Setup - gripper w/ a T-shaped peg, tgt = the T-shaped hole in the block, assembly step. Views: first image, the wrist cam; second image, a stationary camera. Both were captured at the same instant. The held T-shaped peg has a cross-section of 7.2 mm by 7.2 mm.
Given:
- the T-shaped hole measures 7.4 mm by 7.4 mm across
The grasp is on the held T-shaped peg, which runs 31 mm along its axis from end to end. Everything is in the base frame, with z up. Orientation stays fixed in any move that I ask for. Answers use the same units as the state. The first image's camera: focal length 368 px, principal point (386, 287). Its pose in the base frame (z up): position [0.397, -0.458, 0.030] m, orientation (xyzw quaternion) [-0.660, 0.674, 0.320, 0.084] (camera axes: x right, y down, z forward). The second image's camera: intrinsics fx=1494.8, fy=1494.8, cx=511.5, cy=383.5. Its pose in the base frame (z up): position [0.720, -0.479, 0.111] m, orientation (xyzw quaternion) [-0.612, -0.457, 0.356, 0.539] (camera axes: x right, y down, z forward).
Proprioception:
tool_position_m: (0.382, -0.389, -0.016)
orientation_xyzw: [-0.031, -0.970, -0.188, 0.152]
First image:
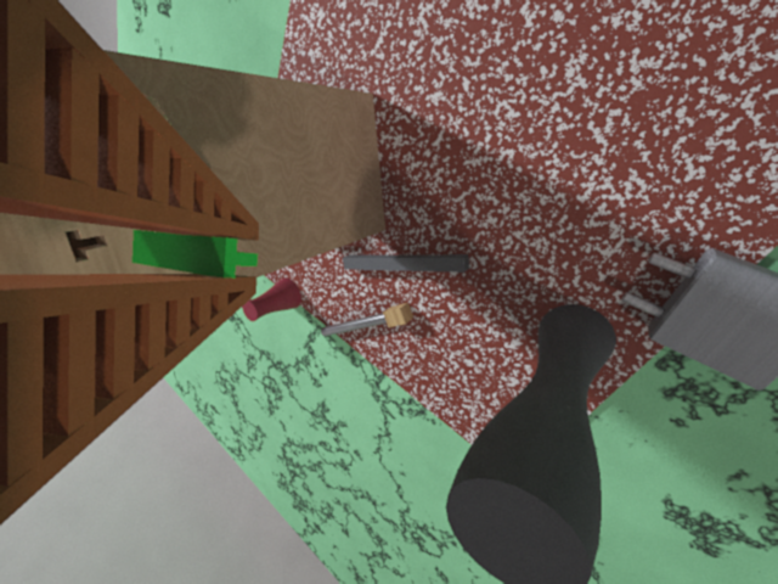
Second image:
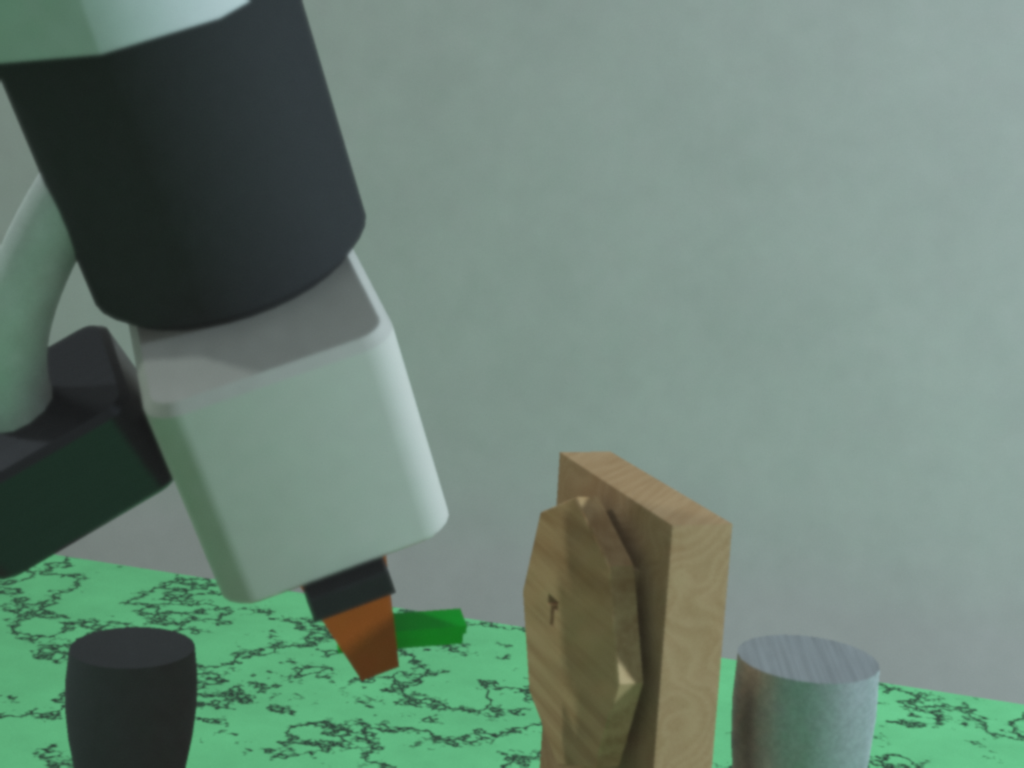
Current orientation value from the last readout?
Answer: [-0.031, -0.970, -0.188, 0.152]
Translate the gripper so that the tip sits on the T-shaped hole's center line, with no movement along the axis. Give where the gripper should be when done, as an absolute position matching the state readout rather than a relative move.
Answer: (0.383, -0.389, -0.012)
